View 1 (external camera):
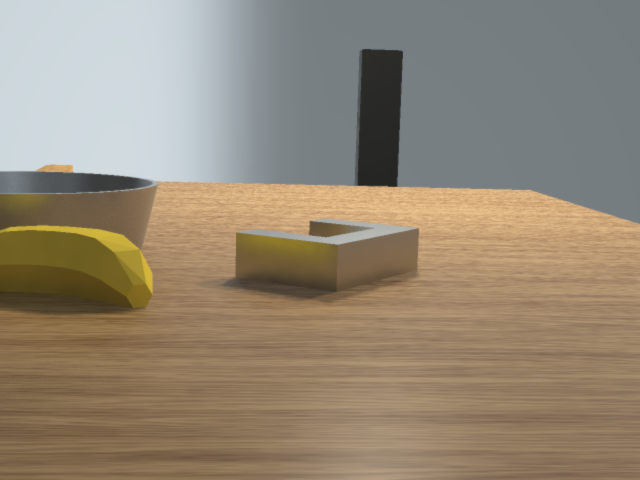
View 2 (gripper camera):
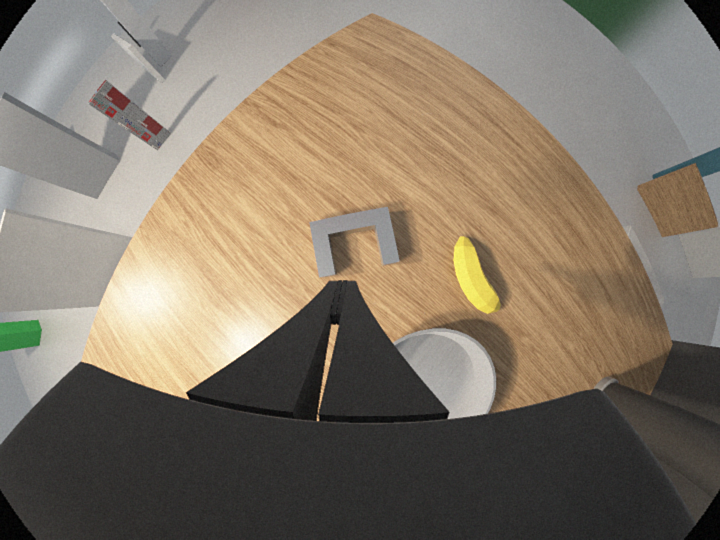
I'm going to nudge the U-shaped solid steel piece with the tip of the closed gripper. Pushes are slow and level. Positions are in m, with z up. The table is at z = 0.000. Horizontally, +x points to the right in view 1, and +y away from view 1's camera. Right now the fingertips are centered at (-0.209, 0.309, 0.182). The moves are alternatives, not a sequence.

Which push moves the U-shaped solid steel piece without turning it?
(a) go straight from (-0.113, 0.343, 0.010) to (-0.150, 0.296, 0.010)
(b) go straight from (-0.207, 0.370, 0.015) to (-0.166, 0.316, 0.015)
(a)
